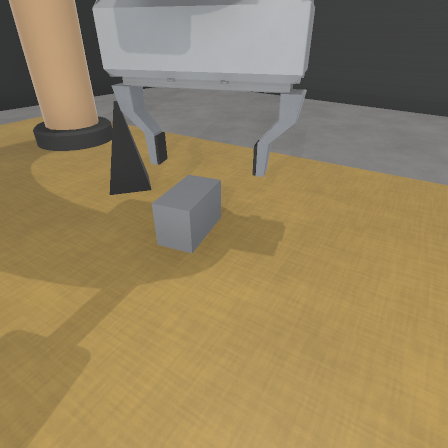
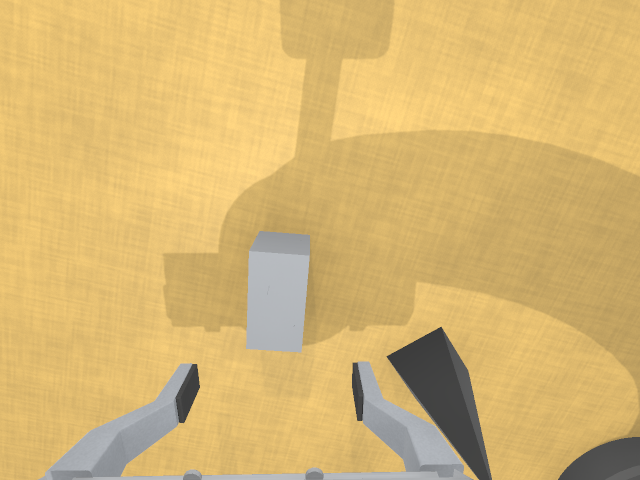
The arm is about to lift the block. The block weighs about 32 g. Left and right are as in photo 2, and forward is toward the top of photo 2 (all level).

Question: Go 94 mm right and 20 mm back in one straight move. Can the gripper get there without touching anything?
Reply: No
